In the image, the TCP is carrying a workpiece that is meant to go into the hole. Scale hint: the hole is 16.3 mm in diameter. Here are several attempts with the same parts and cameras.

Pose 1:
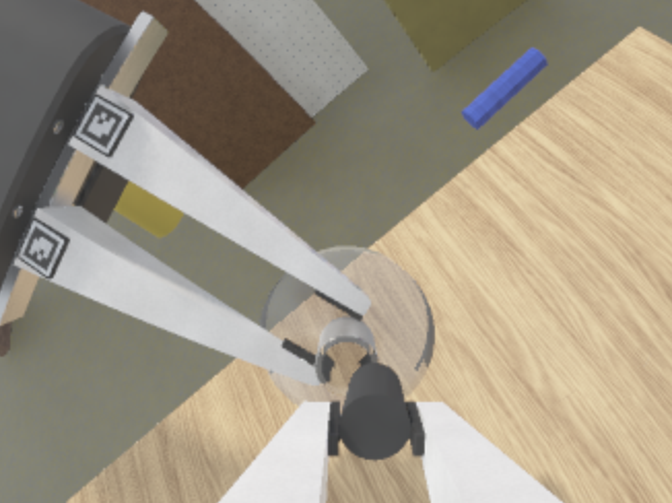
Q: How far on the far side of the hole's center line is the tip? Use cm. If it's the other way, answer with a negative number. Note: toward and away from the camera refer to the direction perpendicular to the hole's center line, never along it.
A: 0.1
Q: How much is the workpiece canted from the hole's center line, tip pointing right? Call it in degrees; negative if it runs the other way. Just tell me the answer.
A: 3
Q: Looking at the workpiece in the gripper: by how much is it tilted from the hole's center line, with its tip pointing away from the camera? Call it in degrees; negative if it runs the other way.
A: 0
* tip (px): [375, 387]

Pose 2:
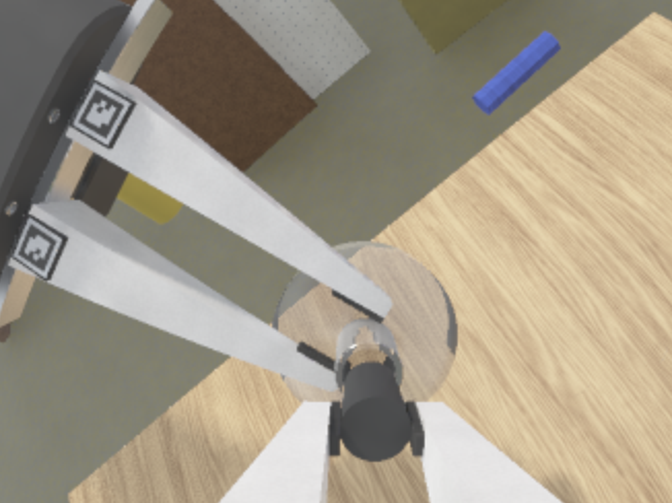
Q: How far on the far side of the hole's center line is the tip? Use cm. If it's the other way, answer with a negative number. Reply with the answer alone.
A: 0.0
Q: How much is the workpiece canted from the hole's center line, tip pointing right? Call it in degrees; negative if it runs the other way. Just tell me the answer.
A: 0
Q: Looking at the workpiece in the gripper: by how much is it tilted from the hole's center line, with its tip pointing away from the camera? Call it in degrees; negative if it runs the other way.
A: 0
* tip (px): [370, 385]

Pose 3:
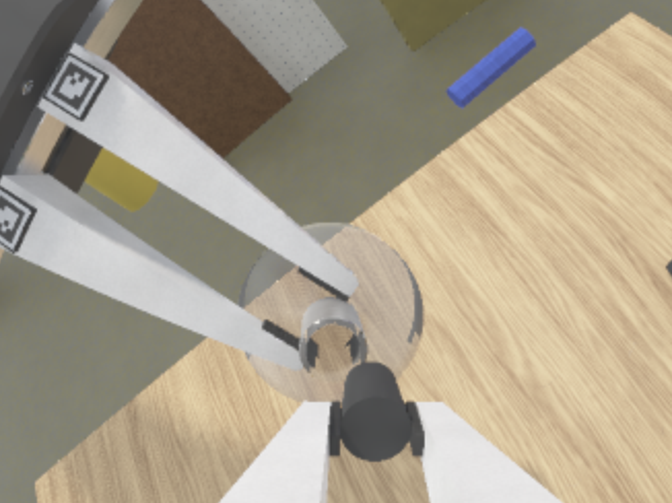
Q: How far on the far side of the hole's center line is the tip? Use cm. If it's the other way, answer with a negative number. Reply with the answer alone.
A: 0.9
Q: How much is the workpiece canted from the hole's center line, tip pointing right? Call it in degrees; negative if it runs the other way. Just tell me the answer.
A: 3
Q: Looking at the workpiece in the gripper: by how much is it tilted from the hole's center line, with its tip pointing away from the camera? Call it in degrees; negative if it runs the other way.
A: 1
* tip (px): [370, 385]

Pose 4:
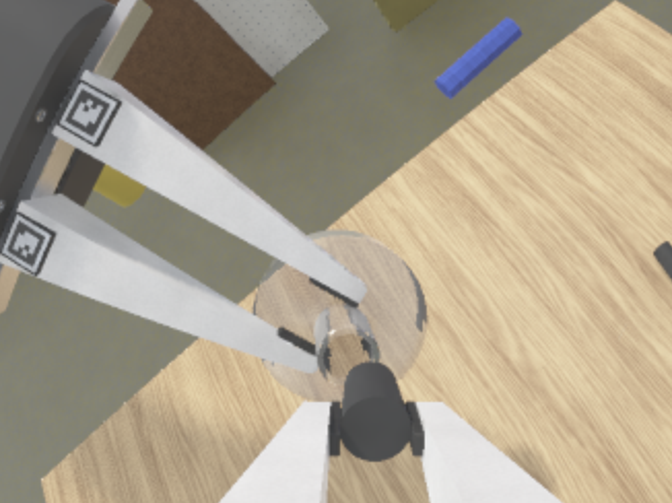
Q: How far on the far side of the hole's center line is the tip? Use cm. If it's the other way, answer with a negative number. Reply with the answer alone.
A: 0.1
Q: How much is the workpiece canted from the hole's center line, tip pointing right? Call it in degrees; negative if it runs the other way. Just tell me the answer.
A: 4
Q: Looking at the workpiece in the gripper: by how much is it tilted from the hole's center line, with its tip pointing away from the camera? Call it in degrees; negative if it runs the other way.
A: 4
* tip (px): [370, 385]

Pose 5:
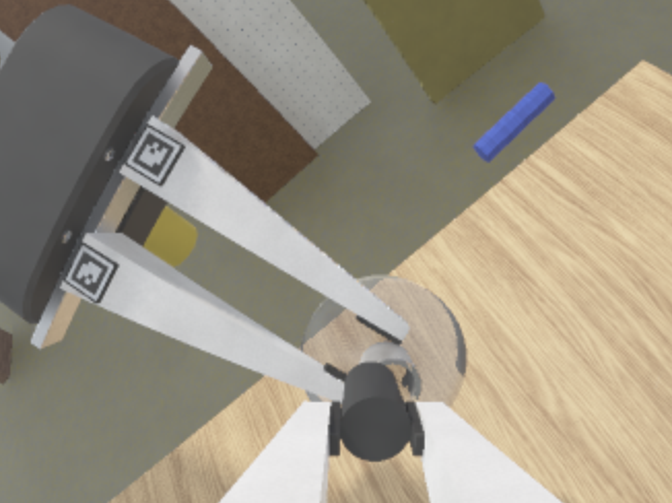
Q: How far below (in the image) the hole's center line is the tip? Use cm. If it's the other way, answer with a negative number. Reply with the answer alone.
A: -0.9
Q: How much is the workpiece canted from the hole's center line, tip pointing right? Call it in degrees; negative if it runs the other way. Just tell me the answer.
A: 0
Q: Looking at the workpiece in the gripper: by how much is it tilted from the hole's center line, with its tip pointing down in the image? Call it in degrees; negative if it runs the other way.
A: -5
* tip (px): [370, 385]

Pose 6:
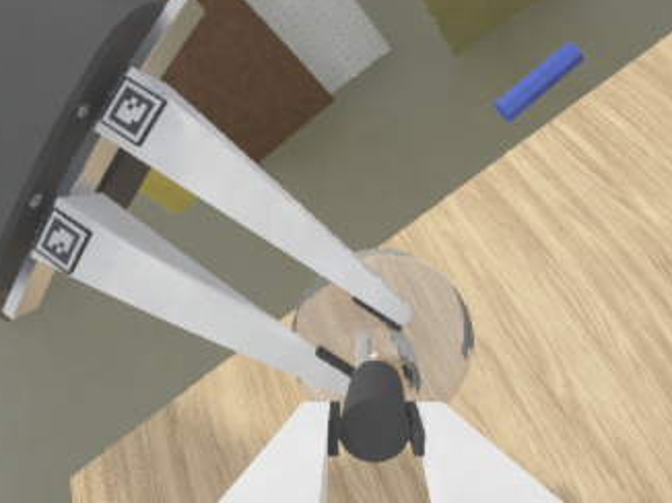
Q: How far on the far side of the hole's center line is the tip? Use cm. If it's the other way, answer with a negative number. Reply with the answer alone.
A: -0.4
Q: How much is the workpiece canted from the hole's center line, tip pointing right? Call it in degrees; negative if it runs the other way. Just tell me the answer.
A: 2
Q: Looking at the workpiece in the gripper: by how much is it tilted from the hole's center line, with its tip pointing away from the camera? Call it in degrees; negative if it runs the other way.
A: -1
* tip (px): [375, 384]

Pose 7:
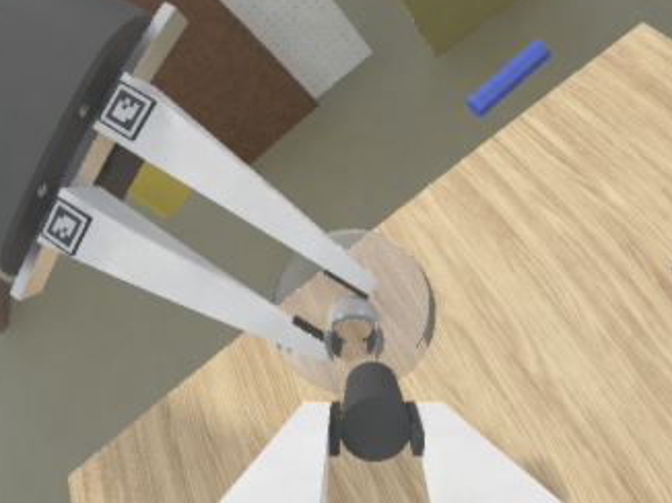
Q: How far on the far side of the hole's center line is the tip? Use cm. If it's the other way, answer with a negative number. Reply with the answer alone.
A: 0.3
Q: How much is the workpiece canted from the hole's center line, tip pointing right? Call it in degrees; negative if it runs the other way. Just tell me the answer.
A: 1
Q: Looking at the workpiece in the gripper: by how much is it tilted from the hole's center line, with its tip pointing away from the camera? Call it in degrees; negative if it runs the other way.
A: 0
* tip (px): [371, 385]
